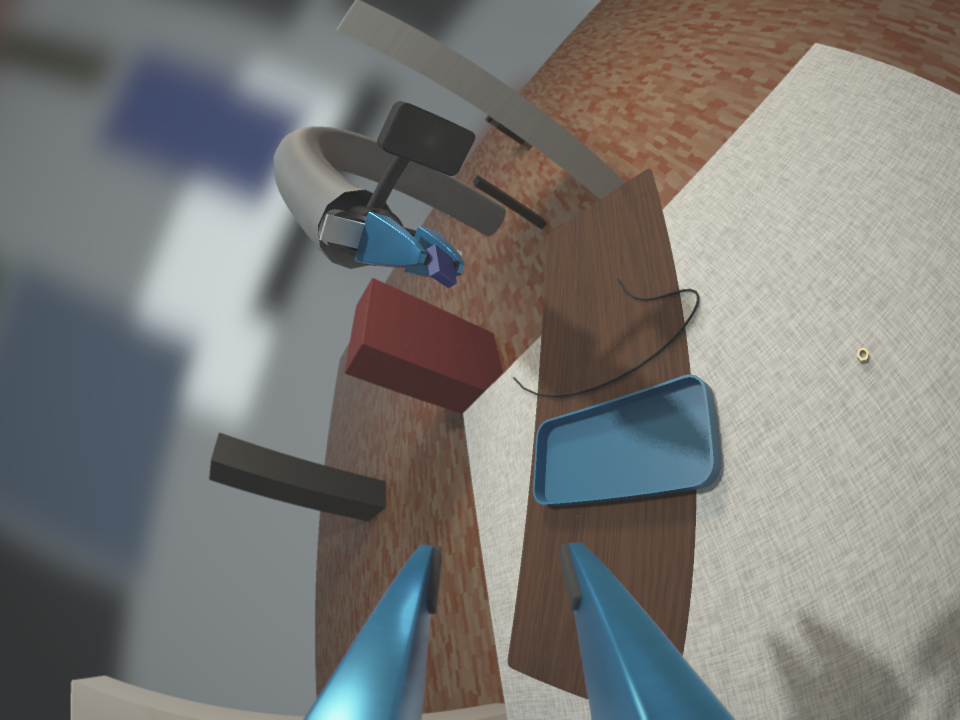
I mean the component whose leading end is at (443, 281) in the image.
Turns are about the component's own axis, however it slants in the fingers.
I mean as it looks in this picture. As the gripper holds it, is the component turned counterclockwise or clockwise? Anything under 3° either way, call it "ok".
clockwise
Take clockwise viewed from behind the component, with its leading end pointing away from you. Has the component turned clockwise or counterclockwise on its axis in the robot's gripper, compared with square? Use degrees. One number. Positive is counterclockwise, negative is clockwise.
22
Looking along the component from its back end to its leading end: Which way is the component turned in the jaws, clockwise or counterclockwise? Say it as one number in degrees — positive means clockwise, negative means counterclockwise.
-22
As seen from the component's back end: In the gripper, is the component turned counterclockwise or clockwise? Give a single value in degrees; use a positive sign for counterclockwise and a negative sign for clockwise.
22
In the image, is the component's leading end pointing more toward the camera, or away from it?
toward
